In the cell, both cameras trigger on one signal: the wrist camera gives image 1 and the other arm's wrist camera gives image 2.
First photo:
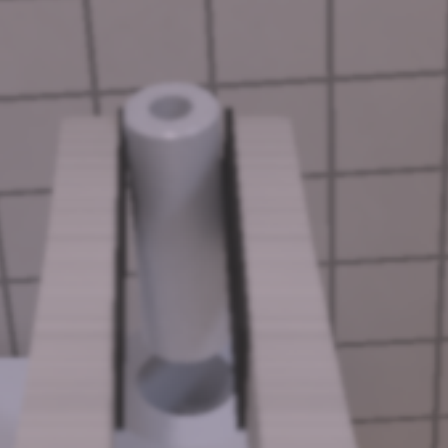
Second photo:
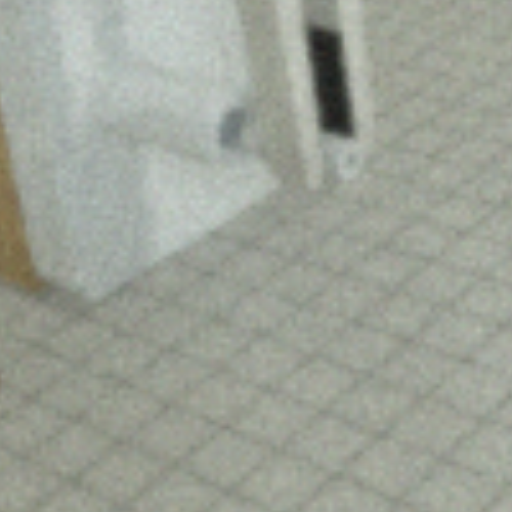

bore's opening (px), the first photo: (186,380)
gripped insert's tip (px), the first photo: (186,331)
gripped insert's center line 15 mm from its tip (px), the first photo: (176,183)
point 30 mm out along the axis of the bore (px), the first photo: (187,76)
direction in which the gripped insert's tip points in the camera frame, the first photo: [0.07, 0.85, 0.52]
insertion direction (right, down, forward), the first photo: [0.01, 0.86, 0.52]
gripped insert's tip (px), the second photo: (253,136)
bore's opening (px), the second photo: (233,129)
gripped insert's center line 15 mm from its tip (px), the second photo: (318,153)
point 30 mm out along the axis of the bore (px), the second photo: (358,167)
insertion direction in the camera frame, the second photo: [-0.67, -0.10, 0.74]
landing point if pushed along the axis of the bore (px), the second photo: (233,130)
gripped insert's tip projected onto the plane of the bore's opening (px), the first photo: (186,378)

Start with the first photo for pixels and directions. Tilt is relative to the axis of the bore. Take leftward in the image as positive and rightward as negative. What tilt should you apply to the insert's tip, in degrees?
3°

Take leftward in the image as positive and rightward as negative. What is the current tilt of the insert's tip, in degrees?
-3°
